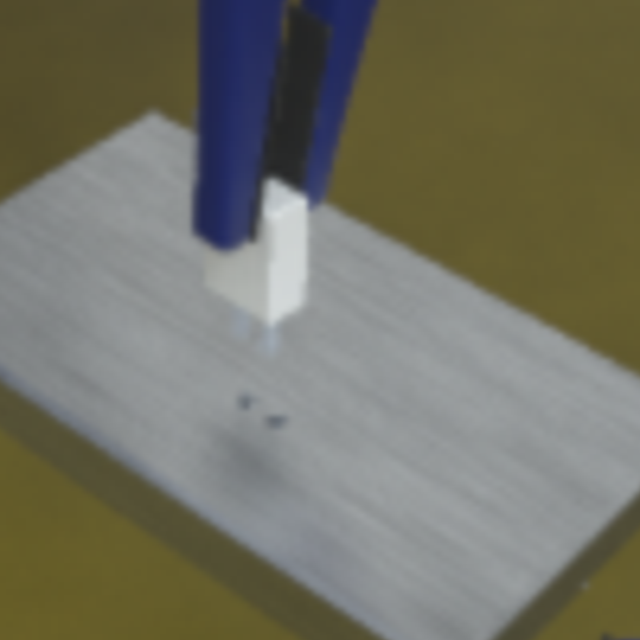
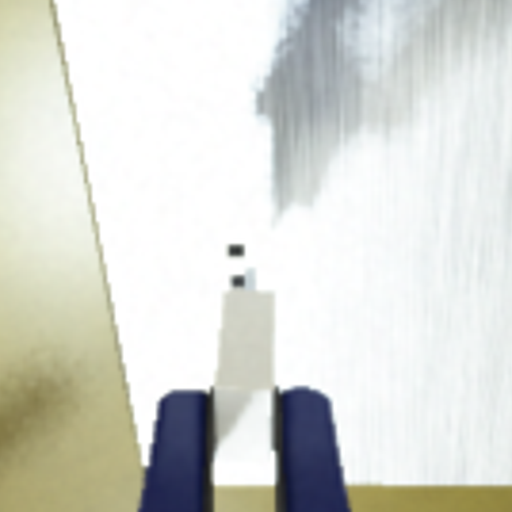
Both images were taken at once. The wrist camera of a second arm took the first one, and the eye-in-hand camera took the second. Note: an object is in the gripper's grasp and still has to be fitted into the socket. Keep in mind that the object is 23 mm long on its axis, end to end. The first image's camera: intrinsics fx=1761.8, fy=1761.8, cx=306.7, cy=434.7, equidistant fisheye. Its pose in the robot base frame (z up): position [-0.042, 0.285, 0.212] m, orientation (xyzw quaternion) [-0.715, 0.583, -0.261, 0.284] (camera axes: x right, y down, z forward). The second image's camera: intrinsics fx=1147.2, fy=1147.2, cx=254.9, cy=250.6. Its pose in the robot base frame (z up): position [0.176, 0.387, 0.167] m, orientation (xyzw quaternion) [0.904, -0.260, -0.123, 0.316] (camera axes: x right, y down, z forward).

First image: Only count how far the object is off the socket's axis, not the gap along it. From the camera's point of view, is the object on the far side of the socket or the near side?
The far side
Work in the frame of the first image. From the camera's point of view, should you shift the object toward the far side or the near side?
The near side
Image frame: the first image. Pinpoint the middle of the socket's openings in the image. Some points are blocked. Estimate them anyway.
(260, 410)
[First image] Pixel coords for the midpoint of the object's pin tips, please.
(255, 342)
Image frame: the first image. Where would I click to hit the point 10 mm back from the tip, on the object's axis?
(255, 278)
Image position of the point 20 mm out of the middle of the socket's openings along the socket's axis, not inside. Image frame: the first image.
(264, 289)
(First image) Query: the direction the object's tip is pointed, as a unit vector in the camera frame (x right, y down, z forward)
[-0.02, 0.75, 0.67]
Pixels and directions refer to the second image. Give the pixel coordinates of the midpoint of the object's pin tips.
(251, 287)
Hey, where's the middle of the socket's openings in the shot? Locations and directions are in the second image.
(237, 266)
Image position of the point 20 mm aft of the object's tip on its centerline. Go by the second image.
(244, 405)
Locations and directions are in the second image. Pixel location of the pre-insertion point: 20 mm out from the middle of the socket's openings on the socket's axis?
(224, 381)
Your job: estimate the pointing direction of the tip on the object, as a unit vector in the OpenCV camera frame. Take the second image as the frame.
[0.04, -0.60, 0.80]
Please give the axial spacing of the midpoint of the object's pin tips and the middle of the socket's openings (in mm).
7.8 mm
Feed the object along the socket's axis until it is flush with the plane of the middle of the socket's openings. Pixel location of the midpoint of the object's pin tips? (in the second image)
(255, 245)
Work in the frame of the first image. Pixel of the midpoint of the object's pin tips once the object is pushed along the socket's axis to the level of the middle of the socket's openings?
(253, 387)
